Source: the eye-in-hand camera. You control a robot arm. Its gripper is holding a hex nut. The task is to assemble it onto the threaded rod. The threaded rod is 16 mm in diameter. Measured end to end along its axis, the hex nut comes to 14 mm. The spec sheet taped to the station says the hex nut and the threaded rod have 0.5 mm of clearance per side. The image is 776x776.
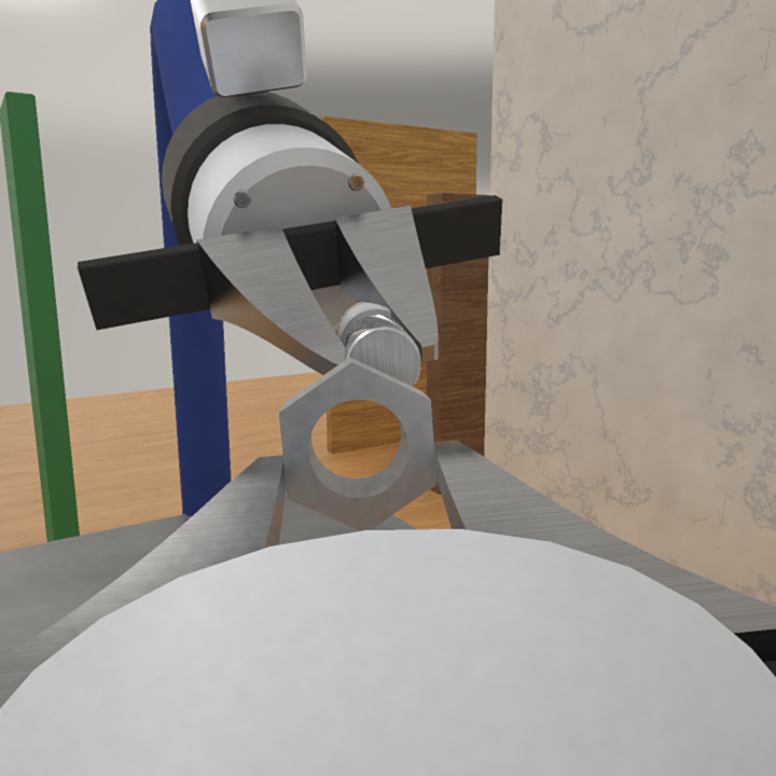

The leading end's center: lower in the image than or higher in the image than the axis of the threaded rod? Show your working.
Leading end at (356, 434), threaded rod at (383, 365)
Gap along the axis ≈ 11.0 mm
Pushed straight on, it lands at (355, 421)
Its miss has a component of 55.7 px toward the bottom of the picture
Scale that way ≈ 4.81 px/mm
Offset = 55.7 / 4.81 = 11.6 mm
So: lower
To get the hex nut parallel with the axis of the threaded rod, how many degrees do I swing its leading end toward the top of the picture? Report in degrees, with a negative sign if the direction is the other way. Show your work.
Leading end at (356, 434)
10 mm back along its center line: (358, 445)
If it were straight, that would be at (357, 449)
The difference has a component of 4.1 px toward the top of the picture
At about 5.53 px/mm, that's 4.1 / 5.53 = 0.7 mm
Its tail end leans asin(0.7 / 10) = 4° that way, so its leading end points toward the bottom of the picture
So: 4
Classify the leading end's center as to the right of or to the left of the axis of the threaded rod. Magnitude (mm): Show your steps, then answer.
Leading end at (356, 434), threaded rod at (383, 365)
Gap along the axis ≈ 11.0 mm
Pushed straight on, it lands at (355, 421)
Its miss has a component of 28.8 px to the left
Scale that way ≈ 4.9 px/mm
Offset = 28.8 / 4.9 = 5.9 mm
So: 5.9 mm left
